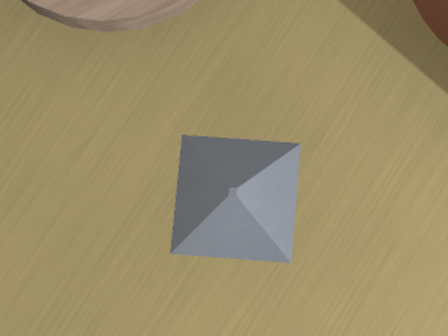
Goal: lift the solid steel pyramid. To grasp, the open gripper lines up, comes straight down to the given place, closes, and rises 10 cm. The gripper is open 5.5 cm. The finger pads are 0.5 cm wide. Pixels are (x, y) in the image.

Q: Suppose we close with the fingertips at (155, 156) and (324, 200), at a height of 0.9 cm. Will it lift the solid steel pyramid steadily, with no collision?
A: No
